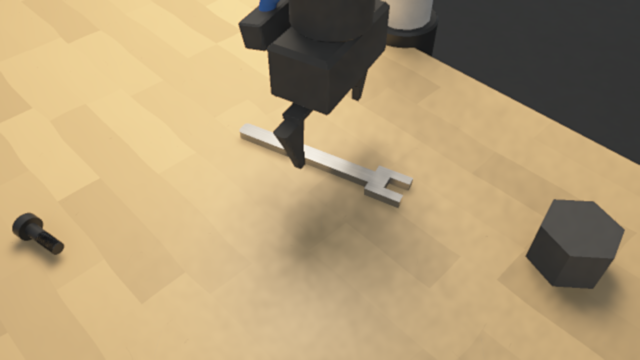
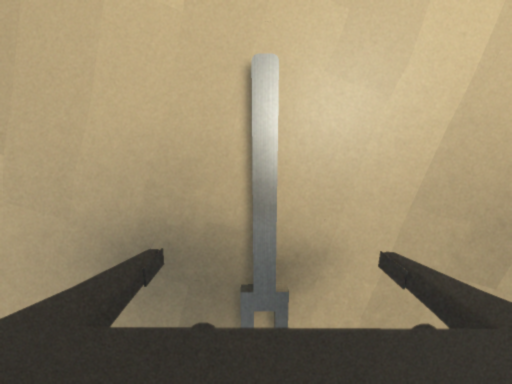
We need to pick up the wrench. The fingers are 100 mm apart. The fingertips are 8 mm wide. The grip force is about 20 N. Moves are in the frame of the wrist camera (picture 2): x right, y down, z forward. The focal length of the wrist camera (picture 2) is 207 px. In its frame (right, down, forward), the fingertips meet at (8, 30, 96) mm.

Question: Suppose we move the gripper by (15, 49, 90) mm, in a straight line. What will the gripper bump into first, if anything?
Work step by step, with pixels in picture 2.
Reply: Path of the gripper's tip: (272, 257) to (281, 280)
Height above the table: 47 mm to -32 mm
After 62 mm, a finger hits the table at (347, 280).
Answer: The table

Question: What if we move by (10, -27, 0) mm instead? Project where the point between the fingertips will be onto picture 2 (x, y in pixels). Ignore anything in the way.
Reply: (294, 198)
